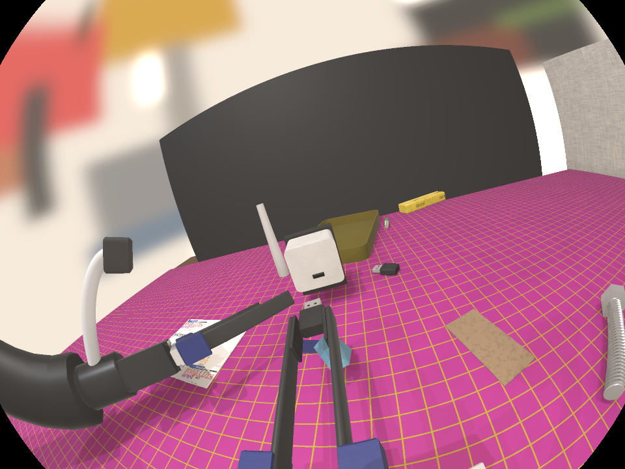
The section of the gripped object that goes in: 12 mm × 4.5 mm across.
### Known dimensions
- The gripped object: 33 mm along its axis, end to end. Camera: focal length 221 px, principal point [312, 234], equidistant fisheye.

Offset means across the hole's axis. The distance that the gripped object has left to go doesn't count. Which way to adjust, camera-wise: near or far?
Far.
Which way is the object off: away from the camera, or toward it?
toward
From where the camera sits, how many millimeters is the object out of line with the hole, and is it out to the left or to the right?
6.0 mm, to the left
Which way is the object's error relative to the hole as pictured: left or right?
Left
